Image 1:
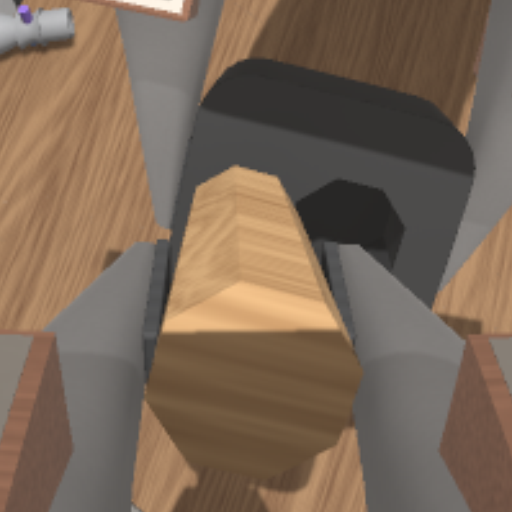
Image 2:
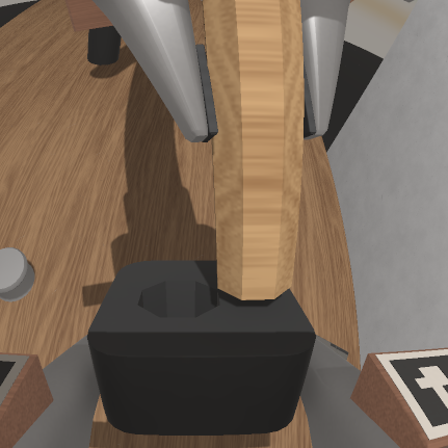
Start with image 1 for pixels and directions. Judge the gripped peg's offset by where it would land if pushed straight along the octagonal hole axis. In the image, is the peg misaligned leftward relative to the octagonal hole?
Yes
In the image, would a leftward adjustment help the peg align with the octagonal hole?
No
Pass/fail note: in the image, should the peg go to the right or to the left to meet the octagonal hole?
To the right
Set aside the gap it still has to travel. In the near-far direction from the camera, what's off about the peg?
It's too near the camera.
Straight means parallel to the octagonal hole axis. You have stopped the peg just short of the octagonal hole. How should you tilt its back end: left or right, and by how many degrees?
Left, 5°
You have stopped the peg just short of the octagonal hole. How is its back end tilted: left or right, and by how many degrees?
Right, 5°
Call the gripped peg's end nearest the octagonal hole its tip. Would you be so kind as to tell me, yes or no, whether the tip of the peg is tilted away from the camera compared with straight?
Yes
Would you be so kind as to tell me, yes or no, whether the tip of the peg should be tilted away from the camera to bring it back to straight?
No
